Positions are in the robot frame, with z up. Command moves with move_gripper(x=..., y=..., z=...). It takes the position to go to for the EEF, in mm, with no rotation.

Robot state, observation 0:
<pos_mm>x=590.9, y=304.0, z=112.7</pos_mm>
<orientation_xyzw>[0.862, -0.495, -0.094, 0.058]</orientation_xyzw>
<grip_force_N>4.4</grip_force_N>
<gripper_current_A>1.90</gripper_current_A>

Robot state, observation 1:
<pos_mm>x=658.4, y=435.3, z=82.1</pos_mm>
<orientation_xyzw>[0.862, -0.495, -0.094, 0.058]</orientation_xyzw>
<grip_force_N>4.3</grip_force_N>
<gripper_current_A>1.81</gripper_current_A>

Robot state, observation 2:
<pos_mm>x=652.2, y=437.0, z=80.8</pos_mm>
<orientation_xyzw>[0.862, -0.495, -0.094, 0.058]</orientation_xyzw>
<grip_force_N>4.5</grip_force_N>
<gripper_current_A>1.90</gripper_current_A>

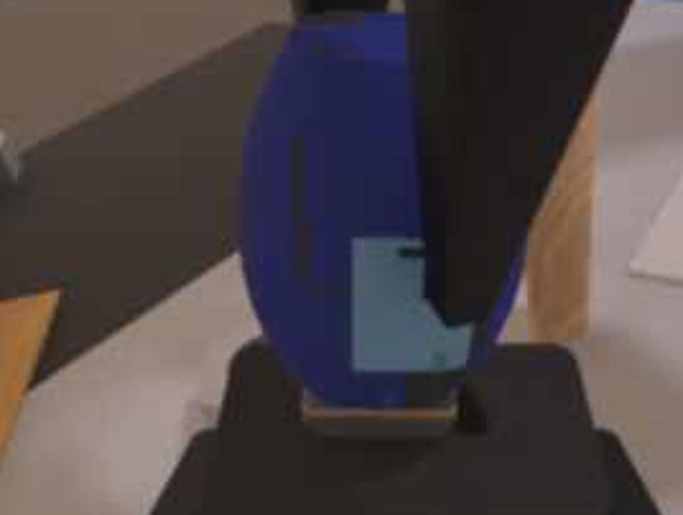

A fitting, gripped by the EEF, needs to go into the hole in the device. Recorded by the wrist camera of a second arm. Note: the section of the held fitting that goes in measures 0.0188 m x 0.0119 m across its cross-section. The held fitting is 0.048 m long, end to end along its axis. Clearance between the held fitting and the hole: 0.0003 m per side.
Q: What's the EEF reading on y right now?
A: 437.0 mm
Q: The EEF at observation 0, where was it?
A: x=590.9, y=304.0, z=112.7
